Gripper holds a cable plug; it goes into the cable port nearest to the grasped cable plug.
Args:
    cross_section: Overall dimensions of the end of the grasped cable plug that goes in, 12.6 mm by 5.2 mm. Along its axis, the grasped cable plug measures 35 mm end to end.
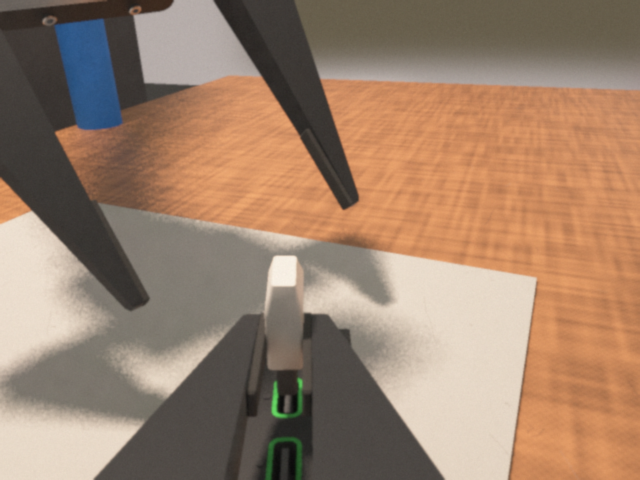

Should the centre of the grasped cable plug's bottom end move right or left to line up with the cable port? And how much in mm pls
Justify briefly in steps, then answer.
Leading end at (287, 376), cable port at (287, 396)
Gap along the axis ≈ 7.4 mm
Pushed straight in, it lands at (289, 398)
Its miss has a component of 1.1 px right
Scale that way ≈ 3.74 px/mm
Offset = 1.1 / 3.74 = 0.3 mm
Answer: left, 0.3 mm

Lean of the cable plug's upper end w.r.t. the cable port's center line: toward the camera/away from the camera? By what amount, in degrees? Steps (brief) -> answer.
If it were straight, the cable plug would be seen about 50° from end-on
It's seen about 42° from end-on
Its upper end leans 50 - 42 = 8° toward the camera, so its leading end points away from the camera
Answer: toward, 8 degrees

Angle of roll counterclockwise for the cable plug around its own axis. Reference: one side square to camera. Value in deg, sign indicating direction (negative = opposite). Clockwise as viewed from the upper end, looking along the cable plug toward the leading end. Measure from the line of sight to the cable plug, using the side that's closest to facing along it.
-3

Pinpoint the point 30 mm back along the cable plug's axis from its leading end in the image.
(284, 286)

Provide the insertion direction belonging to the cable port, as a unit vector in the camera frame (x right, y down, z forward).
[0.02, 0.90, 0.44]

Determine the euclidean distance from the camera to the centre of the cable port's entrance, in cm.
15.0 cm

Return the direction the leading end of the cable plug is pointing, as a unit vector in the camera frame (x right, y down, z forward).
[-0.01, 0.83, 0.55]

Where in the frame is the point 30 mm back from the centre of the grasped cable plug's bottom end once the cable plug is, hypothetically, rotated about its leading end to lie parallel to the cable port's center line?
(281, 276)
